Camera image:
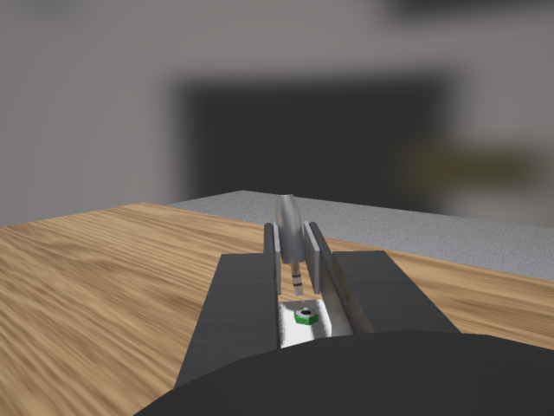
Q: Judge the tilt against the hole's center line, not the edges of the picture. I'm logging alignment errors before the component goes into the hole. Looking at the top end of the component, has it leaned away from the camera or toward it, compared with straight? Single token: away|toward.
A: away
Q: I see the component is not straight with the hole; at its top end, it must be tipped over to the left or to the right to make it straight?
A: It must be tipped to the right.
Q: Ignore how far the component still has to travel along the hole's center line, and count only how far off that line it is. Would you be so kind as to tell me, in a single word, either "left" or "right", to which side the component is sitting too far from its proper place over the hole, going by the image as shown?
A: left
